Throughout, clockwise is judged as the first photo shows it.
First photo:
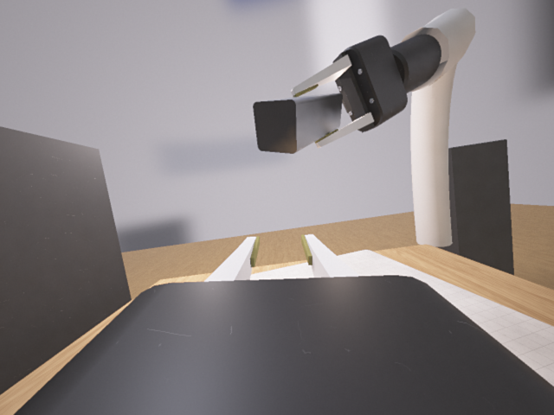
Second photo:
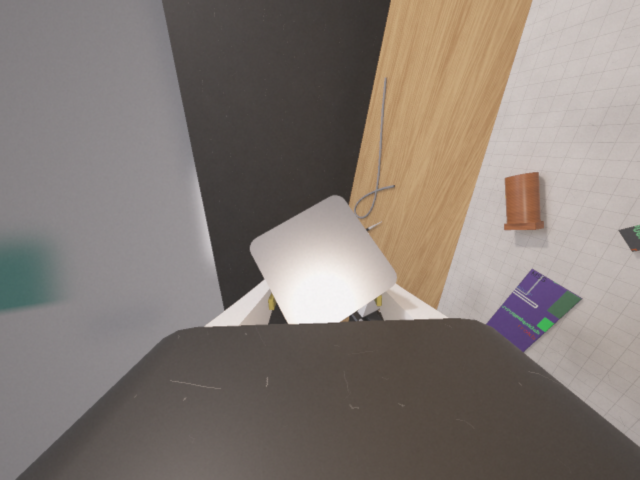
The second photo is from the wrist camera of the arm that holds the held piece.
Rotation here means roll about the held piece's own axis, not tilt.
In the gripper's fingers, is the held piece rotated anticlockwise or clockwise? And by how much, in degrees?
29 degrees clockwise
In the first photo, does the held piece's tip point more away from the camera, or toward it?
toward
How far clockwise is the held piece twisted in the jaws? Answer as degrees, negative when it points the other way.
29
